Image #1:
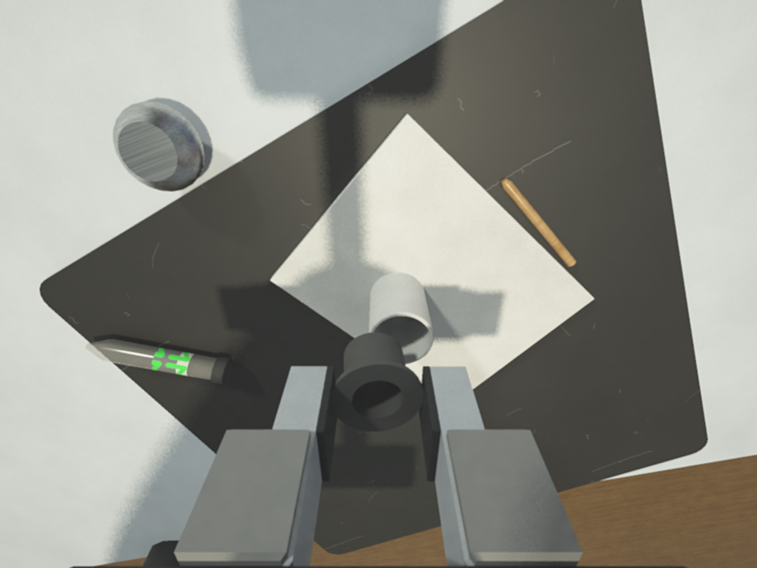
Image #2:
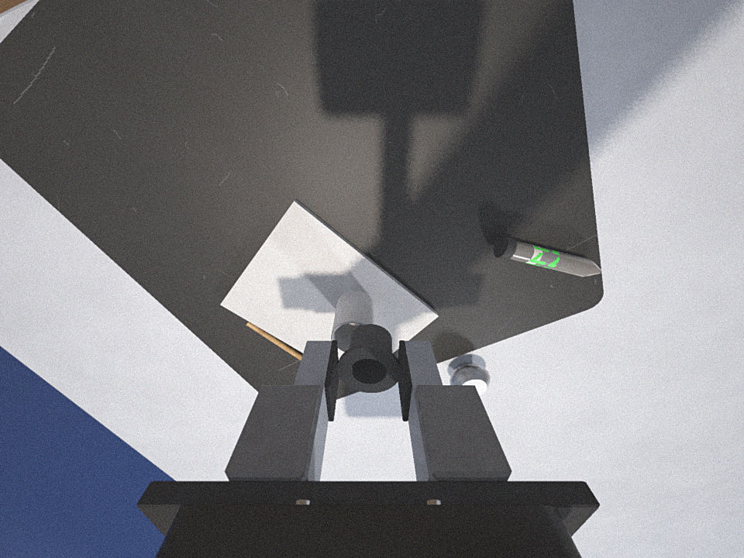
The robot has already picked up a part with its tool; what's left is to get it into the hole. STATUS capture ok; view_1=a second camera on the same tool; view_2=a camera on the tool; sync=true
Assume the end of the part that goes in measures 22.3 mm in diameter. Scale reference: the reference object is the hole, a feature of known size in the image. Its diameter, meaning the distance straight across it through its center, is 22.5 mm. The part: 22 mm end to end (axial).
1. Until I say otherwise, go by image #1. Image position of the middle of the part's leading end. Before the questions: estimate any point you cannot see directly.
[373, 356]
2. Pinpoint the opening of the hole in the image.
[401, 340]
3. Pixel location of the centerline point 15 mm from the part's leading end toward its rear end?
[376, 385]
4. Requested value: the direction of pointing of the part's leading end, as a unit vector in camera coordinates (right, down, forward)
[-0.07, -0.48, 0.87]
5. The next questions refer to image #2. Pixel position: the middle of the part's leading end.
[371, 340]
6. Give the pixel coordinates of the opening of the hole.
[352, 339]
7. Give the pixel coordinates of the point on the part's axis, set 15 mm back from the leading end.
[369, 361]
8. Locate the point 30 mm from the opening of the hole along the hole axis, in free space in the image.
[349, 382]
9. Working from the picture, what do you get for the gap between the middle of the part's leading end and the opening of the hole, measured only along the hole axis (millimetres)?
5.1
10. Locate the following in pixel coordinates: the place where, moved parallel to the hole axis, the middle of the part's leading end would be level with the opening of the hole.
[371, 334]
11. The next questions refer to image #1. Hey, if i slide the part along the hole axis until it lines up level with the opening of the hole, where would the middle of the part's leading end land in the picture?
[373, 347]
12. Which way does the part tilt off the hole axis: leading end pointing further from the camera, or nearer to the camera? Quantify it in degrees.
0°
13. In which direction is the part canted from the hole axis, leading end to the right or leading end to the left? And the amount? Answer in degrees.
4° left
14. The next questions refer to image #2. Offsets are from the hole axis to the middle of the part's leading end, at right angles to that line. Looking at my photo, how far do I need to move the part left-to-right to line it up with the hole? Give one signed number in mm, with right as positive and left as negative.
-10.4 mm
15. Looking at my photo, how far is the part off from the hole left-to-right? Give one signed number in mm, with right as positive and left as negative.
+10.4 mm
